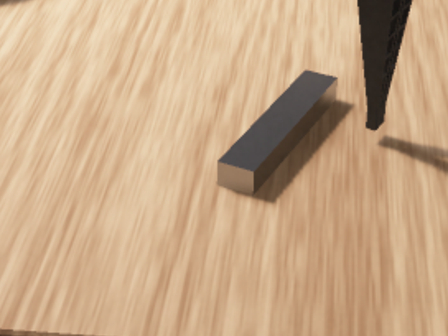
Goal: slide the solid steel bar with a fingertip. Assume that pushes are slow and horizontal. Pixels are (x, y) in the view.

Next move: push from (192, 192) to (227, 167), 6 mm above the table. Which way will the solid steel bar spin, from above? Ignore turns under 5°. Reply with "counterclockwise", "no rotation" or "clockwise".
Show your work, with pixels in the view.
In the view, it goes mostly right.
The center of mass is at (281, 128).
The push's line passes through the center of mass.
Pushing right, through the center of mass, slides it with almost no turn.
Answer: no rotation
